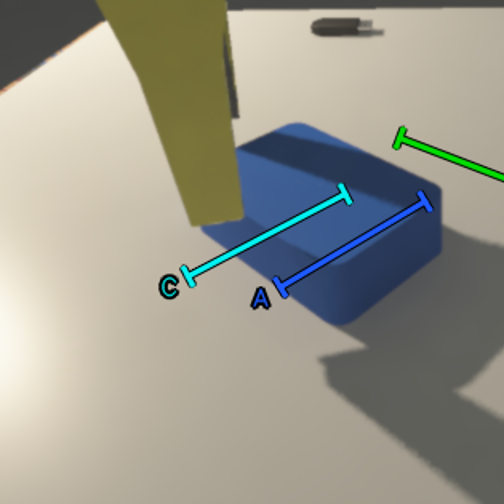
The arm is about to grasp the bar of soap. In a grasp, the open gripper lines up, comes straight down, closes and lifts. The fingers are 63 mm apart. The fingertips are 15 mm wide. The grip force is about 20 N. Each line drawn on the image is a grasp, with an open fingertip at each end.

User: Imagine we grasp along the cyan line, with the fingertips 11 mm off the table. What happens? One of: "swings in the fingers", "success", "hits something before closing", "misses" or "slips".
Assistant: hits something before closing
